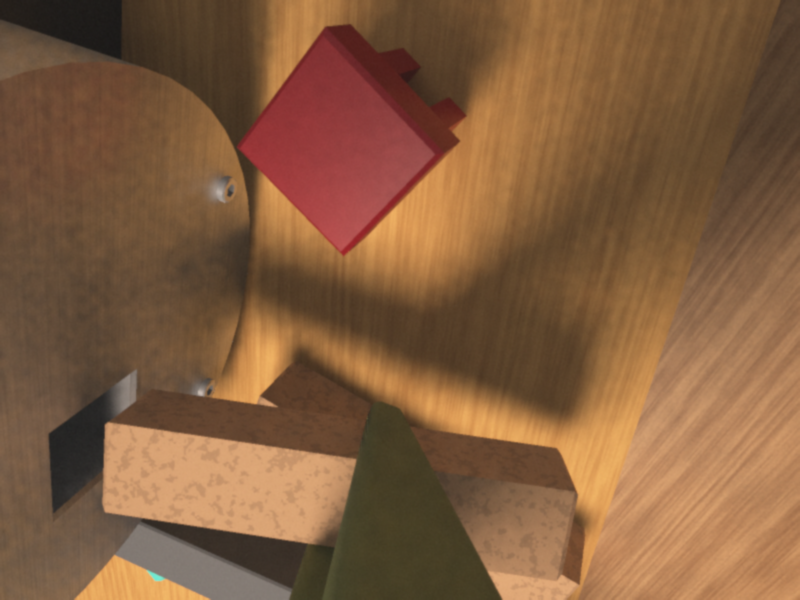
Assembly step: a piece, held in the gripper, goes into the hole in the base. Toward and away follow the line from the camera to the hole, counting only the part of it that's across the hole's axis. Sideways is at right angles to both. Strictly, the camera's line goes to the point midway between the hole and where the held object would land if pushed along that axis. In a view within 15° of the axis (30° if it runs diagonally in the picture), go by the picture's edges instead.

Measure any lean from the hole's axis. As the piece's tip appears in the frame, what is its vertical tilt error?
Tip tilted down
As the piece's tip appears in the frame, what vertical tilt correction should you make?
Tip tilted up
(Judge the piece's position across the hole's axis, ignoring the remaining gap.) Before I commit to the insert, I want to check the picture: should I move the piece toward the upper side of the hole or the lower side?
Move it toward the lower side in the picture.
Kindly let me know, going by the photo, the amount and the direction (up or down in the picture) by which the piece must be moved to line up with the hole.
Down, 1.9 mm
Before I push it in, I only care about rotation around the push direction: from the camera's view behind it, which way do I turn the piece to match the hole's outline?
Counterclockwise
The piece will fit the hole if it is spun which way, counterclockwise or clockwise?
counterclockwise
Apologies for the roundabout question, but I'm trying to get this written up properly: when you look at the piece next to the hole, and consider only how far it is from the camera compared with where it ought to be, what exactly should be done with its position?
Move it closer to the camera
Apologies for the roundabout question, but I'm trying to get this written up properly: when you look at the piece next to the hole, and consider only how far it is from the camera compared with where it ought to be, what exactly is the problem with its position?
It's too far from the camera
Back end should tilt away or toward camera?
toward
